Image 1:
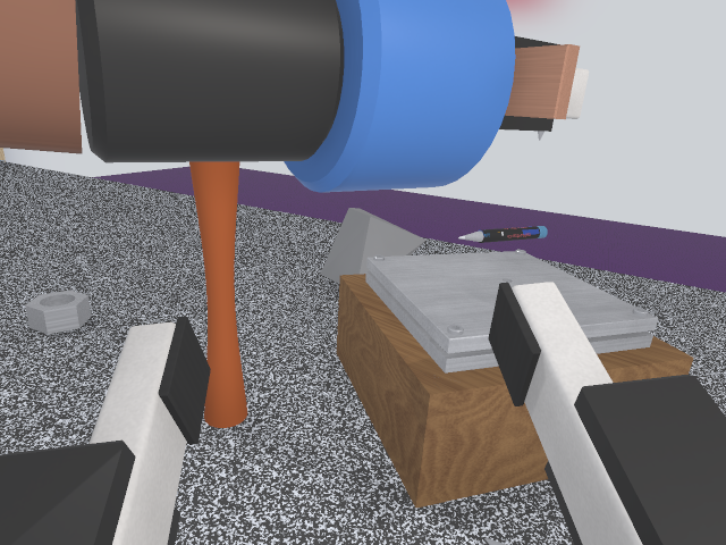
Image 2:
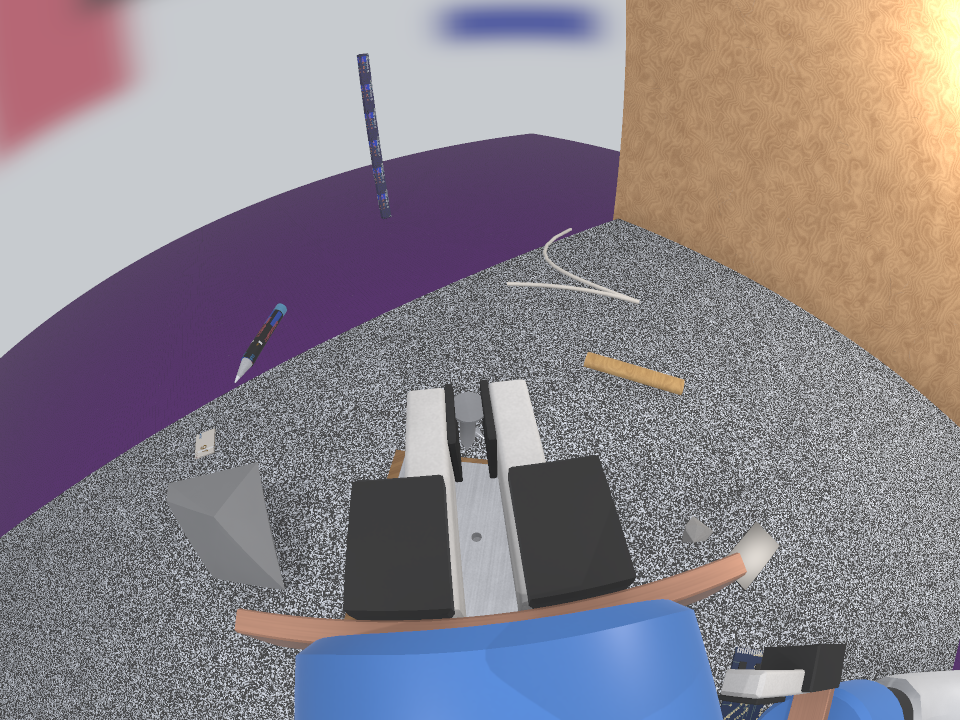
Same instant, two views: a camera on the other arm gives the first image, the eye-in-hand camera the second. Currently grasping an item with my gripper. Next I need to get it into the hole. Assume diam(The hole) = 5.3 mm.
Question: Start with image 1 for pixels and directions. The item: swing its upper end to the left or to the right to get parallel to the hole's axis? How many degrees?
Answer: Can't tell exactly from this view: probably between 11° left and 20° right. I'd look again from closer, or from another side.
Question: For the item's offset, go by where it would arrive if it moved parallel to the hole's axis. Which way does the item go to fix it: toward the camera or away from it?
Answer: Toward the camera, 2.5 mm.
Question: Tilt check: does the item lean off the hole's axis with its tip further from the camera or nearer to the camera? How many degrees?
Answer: Unclear from this view: somewhere between 2° further and 34° further. I'd look again from closer, or from another side.
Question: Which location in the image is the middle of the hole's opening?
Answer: x=507, y=280
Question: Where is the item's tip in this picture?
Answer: x=539, y=140
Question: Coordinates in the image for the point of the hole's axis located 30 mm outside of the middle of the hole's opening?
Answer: x=516, y=227
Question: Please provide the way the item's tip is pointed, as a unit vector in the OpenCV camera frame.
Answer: [0.00, 0.89, 0.46]
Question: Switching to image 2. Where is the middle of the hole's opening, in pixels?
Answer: x=476, y=537
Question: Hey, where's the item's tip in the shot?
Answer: x=467, y=449
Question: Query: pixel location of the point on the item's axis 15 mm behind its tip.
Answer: x=467, y=427
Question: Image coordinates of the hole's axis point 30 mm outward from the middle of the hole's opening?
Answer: x=472, y=512
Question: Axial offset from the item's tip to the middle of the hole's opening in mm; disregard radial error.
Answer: 74.1 mm
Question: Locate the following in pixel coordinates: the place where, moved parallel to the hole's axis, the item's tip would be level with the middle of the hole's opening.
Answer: x=478, y=529
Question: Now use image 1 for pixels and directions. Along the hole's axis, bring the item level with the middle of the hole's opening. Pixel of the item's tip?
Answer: x=514, y=280
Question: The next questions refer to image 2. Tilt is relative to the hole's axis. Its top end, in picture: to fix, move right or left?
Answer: left
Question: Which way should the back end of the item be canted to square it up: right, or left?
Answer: It should be canted left.
